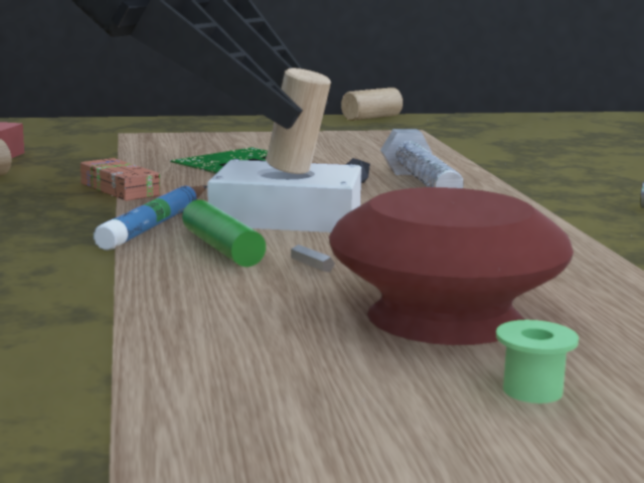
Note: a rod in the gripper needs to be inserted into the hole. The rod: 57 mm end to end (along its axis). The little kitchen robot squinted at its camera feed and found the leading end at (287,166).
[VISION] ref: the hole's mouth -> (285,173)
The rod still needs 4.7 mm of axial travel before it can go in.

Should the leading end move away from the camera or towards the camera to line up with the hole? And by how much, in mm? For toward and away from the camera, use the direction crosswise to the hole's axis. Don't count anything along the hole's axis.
Hard to tell from this view: probably between 2.0 mm towards and 10.0 mm away. A closer look or another angle would help.
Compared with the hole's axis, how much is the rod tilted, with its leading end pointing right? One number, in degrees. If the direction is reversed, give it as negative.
-12
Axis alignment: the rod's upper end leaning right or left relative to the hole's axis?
Right
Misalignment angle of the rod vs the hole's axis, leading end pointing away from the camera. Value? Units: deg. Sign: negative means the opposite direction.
5
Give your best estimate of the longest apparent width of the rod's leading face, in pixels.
41 px
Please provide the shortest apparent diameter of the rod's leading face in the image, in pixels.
12 px
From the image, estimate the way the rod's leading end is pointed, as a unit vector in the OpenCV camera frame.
[-0.23, 0.91, 0.34]
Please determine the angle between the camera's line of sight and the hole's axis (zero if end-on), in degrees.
78°
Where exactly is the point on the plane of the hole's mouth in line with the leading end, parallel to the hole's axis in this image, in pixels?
(287,174)
